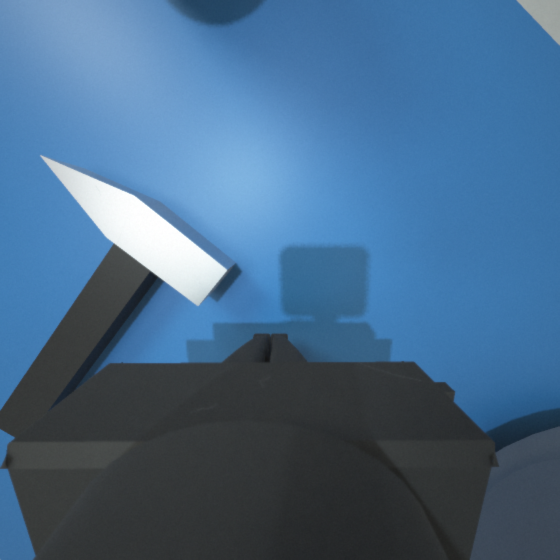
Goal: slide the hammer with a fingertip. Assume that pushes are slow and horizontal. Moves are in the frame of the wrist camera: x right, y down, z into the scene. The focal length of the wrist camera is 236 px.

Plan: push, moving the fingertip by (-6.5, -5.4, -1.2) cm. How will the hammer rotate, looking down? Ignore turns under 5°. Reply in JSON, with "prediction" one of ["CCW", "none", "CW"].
{"prediction": "none"}

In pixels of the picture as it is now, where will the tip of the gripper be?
(149, 244)

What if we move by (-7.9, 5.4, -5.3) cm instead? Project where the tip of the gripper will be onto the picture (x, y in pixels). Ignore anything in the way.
(45, 527)
